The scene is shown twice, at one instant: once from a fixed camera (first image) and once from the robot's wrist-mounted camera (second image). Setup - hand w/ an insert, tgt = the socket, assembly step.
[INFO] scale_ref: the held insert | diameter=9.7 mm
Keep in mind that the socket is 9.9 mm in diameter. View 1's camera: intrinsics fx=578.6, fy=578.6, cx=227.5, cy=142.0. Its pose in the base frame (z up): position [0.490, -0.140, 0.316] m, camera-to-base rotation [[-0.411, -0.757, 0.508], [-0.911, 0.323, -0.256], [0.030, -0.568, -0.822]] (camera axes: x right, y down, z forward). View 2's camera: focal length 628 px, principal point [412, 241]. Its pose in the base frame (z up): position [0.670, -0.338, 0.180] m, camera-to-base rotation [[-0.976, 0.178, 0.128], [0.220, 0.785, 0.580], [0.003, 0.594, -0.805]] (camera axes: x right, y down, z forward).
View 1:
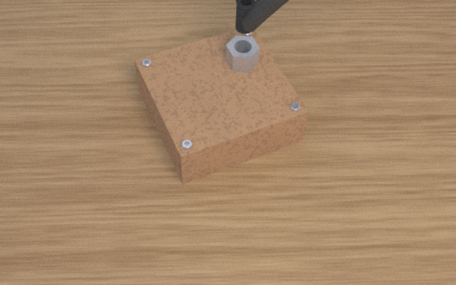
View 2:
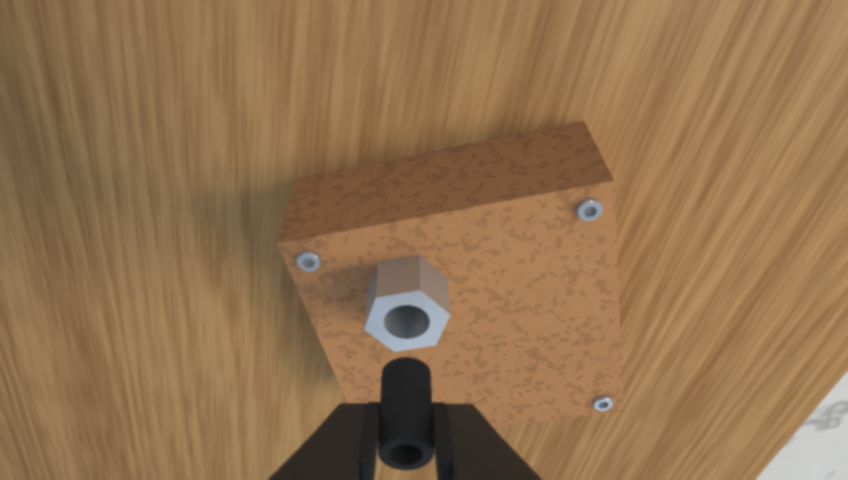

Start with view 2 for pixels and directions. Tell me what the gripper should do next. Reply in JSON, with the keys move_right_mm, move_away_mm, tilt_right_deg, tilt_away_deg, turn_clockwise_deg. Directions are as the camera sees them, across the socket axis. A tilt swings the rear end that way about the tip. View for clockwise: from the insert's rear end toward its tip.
{"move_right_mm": 0.1, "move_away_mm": 0.0, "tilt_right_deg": 0, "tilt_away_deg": 0, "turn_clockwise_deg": 0}
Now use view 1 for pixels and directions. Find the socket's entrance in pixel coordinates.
[243, 46]
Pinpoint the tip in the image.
[244, 27]
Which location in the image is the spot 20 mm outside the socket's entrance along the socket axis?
[244, 19]
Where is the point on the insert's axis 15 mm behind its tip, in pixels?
[245, 6]
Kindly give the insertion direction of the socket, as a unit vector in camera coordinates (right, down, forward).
[-0.03, 0.57, 0.82]
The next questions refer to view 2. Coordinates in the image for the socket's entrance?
[406, 322]
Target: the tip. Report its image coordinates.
[406, 374]
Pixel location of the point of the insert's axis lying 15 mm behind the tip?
[406, 439]
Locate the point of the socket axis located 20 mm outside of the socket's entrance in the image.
[406, 396]
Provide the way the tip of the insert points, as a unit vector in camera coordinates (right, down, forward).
[-0.01, -0.60, 0.80]
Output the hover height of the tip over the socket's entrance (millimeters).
14 mm
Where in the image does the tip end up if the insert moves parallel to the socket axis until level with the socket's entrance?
[406, 322]
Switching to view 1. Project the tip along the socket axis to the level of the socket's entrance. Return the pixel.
[242, 46]
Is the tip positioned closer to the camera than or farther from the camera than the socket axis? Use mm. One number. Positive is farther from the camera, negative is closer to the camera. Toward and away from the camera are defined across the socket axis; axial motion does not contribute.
0
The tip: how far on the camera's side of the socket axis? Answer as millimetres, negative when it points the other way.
0
